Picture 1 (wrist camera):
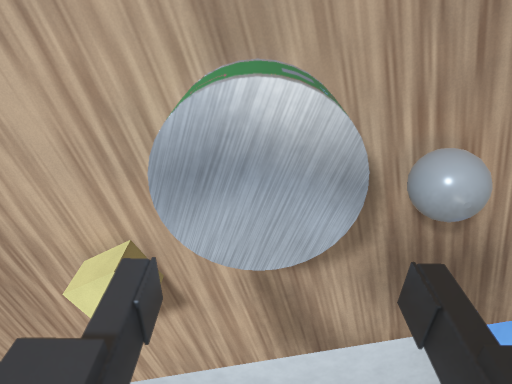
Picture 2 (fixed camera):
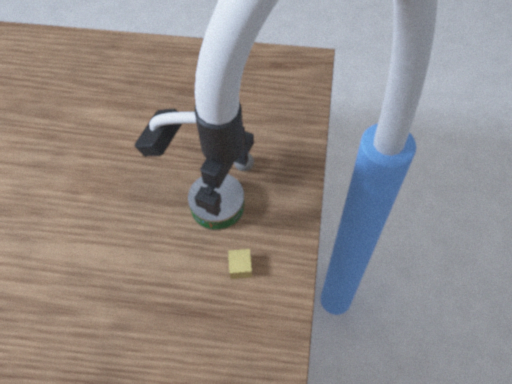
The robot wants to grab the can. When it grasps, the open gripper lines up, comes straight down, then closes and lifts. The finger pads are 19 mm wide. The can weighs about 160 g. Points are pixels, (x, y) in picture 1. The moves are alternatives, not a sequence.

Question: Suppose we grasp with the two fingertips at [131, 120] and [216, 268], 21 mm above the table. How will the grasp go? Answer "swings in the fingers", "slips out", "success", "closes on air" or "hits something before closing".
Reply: slips out

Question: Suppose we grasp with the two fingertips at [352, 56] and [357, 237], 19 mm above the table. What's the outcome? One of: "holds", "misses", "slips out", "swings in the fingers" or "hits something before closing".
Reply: slips out
